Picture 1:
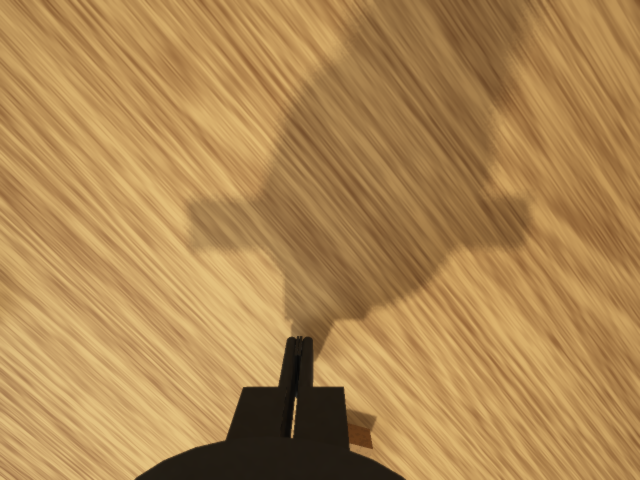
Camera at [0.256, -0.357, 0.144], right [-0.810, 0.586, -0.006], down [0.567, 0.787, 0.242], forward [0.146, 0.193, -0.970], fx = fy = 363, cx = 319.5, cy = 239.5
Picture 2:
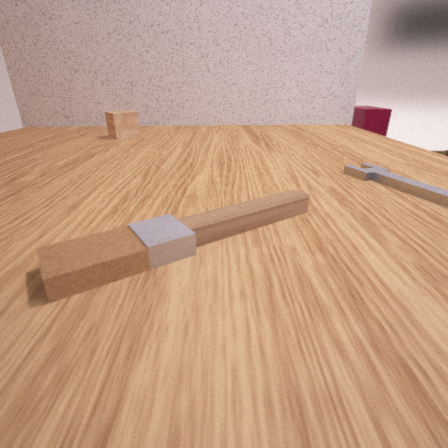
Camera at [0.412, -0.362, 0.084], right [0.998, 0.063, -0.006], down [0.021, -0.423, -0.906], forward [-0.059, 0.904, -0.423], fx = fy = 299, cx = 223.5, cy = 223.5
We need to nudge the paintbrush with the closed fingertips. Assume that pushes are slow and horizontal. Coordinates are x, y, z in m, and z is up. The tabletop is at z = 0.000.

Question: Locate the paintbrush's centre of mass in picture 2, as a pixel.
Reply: [188, 232]
